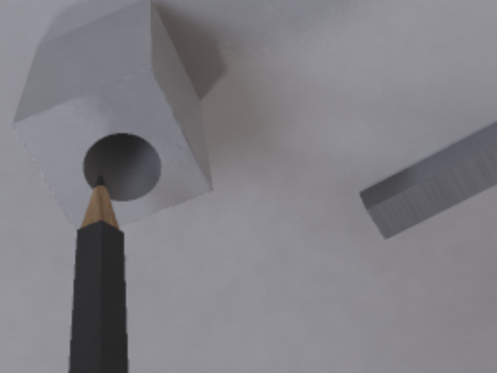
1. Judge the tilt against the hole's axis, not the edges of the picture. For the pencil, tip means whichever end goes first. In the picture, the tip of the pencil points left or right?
left
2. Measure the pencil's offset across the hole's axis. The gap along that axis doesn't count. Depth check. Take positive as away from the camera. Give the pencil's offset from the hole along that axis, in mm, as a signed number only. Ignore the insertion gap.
-1.3
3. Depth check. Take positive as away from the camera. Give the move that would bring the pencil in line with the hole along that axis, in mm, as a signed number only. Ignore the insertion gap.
+1.3
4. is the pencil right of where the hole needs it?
no
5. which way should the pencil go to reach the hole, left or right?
right
